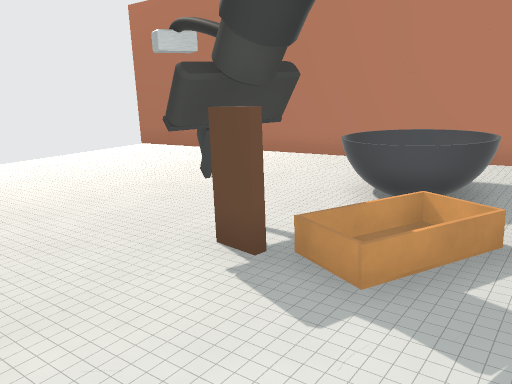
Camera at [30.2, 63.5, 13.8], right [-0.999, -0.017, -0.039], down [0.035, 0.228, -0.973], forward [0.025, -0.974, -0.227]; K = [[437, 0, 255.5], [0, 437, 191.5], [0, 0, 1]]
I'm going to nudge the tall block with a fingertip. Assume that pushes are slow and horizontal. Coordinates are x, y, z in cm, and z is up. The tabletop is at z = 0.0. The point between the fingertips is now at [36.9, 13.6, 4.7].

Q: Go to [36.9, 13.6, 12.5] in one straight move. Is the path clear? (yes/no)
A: yes
